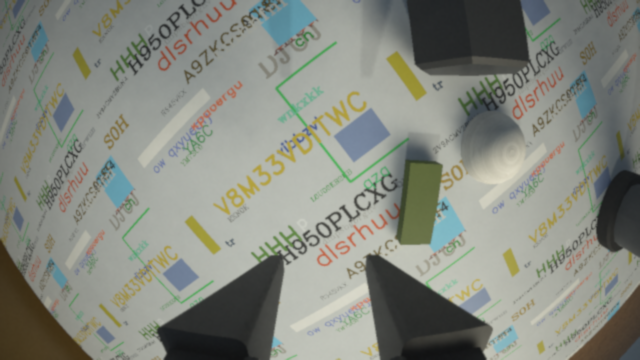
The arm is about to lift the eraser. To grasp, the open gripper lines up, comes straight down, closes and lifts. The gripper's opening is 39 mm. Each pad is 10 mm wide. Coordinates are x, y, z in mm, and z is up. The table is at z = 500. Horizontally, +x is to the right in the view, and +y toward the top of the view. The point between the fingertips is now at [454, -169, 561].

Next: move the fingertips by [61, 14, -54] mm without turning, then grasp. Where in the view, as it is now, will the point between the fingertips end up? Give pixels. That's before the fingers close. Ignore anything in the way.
[417, 200]

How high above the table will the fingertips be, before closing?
8 mm

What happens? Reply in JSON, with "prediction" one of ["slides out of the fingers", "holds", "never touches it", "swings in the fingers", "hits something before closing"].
{"prediction": "holds"}
